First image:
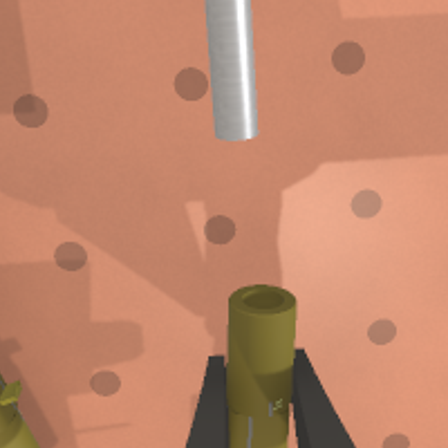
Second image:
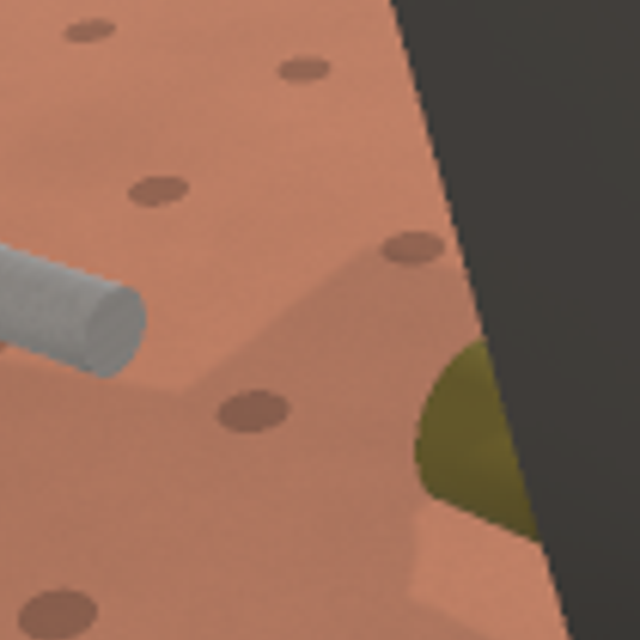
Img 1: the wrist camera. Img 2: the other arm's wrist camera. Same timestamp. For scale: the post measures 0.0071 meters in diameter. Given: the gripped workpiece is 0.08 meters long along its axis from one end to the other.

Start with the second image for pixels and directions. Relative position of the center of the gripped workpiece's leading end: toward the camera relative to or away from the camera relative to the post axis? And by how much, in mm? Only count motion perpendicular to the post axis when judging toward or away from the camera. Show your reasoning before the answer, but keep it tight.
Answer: The second image: leading end at (468, 417), post at (115, 332)
The first image: leading end at (263, 299), post at (236, 134)
Let g be the gap along the axis, d the offset away from the second image's camera, and s the offset downward in the second image
s ≈ -2.6 mm
In the second image it looks 24.6 mm out along the axis: 0.8 g + 0.6 d + 0.01 s = 24.6
In the first image it looks 29.1 mm out along the axis: 0.96 g - 0.18 d - 0.2 s = 29.1
Solving: g = 30.0 mm, d = 1.1 mm
Answer: away, 1.1 mm
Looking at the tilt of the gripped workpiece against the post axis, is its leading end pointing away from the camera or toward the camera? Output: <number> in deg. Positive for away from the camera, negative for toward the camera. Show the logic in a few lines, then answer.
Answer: Leading end at (468, 417)
10 mm back along its center line: (587, 466)
If it were straight, that would be at (594, 461)
The difference has a component of 4.9 px toward the camera
At about 6.13 px/mm, that's 4.9 / 6.13 = 0.8 mm
Its tail end leans asin(0.8 / 10) = 5° that way, so its leading end points away from the camera
Answer: +5
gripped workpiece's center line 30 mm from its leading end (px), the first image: (256, 443)
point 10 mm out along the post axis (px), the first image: (240, 192)
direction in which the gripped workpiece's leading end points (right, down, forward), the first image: [0.05, -0.95, -0.30]
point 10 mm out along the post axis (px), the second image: (218, 369)
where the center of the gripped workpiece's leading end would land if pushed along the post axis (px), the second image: (136, 303)
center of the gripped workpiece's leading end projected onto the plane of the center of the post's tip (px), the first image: (253, 135)
